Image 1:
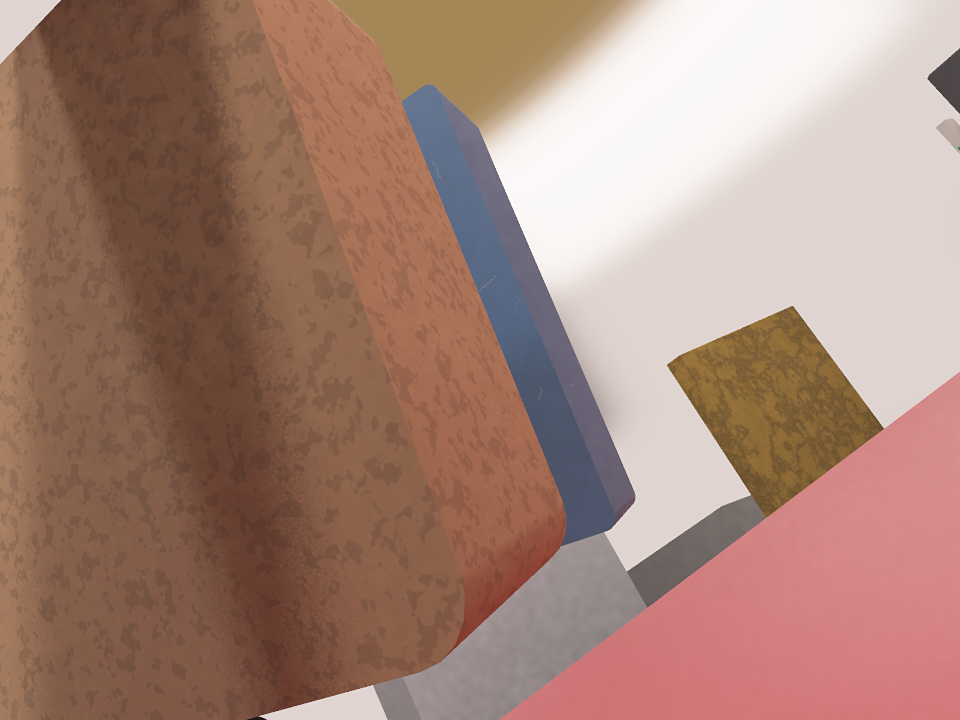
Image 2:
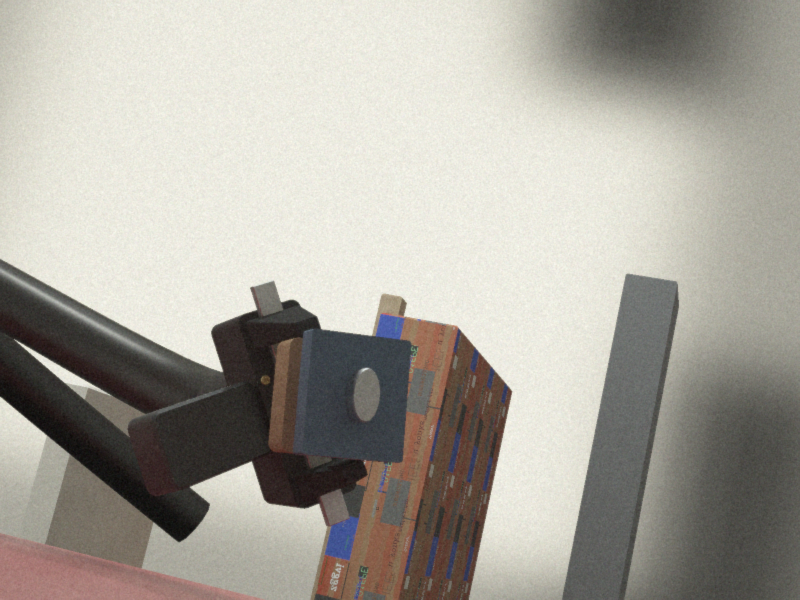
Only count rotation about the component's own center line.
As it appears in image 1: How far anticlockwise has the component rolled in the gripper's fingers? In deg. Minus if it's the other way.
+24
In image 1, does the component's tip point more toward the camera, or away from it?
away
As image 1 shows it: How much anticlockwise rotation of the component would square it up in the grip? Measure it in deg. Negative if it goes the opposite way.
-24
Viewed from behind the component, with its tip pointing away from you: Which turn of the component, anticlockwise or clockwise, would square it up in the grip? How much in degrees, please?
clockwise, 24°
